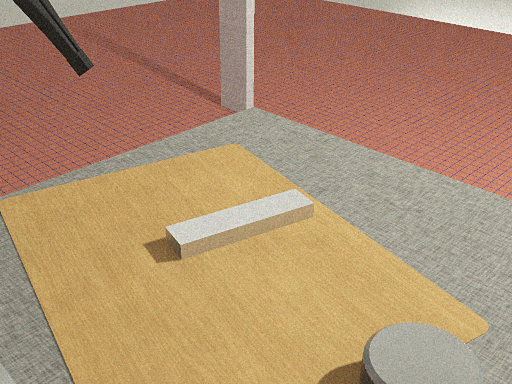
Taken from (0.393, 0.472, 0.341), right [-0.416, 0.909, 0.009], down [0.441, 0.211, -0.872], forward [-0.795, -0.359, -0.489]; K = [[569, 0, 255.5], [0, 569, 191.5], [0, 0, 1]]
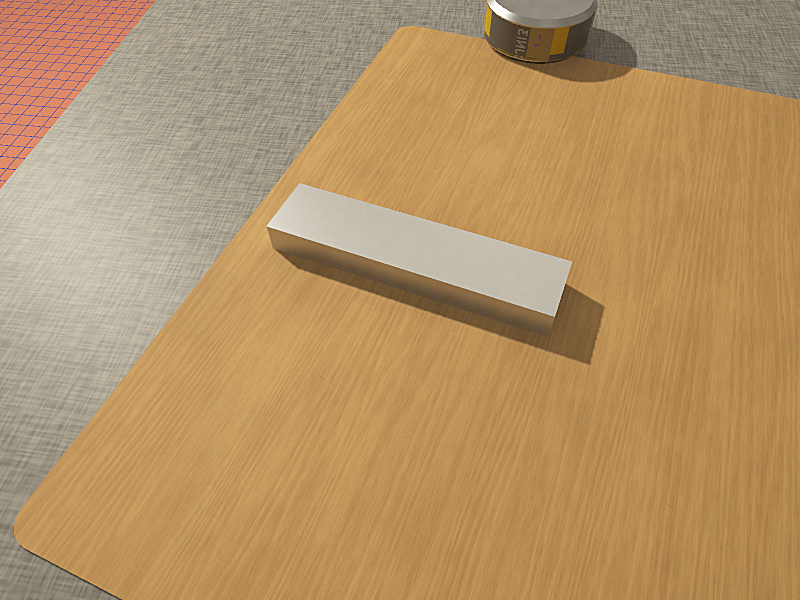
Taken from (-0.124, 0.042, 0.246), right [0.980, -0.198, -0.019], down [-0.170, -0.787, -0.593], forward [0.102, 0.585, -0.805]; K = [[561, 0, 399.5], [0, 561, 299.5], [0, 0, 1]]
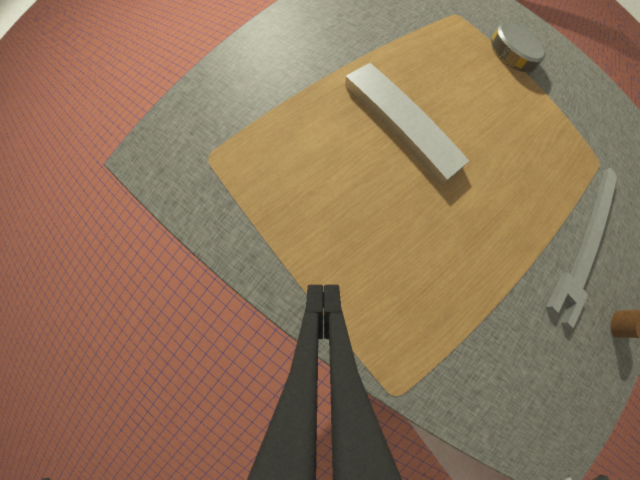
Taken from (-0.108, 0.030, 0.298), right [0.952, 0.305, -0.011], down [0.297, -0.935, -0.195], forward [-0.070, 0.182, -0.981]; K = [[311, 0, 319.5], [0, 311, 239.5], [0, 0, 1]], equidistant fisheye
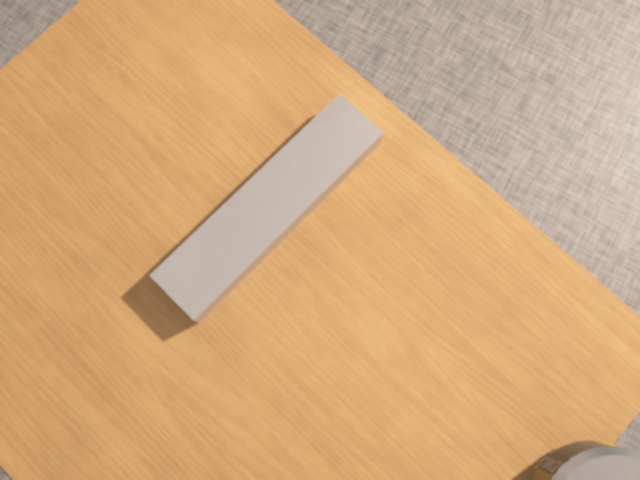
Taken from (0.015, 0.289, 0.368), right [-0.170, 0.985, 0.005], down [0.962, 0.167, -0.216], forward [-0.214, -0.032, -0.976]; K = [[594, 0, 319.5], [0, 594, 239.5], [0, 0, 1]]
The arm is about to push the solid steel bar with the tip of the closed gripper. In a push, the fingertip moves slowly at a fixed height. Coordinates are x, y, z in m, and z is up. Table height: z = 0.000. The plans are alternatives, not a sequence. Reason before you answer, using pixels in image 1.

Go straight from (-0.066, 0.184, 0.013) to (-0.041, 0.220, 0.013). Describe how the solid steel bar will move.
Center of mass: (242, 221)
Path: (188, 212) to (206, 231)
Looking along the push, its line passes 0.045 m right of the center of mass.
Pushing on the right turns it counterclockwise.
Answer: It slides, and turns counterclockwise by about 20° (seen from above).

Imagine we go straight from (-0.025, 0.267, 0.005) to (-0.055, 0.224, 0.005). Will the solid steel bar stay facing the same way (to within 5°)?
Center of mass: (242, 221)
Path: (240, 256) to (216, 232)
Looking along the push, its line passes 0.031 m left of the center of mass.
Pushing on the left turns it clockwise.
Answer: No

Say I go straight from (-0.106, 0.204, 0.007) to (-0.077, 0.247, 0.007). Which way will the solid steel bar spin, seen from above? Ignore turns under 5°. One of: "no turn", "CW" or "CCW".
Center of mass: (242, 221)
Path: (222, 204) to (244, 225)
The line of the push goes through the center of mass.
That leaves almost no lever to turn it.
Answer: no turn

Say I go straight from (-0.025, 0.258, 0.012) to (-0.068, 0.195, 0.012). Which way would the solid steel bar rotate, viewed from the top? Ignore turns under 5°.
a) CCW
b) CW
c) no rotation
Center of mass: (242, 221)
Path: (232, 248) to (198, 214)
Looking along the push, its line passes 0.037 m left of the center of mass.
Pushing on the left turns it clockwise.
Answer: b

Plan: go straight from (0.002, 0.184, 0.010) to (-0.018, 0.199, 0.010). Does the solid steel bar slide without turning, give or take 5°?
Center of mass: (242, 221)
Path: (154, 246) to (177, 240)
Looking along the push, its line passes 0.001 m right of the center of mass.
That leaves almost no lever to turn it.
Answer: Yes.
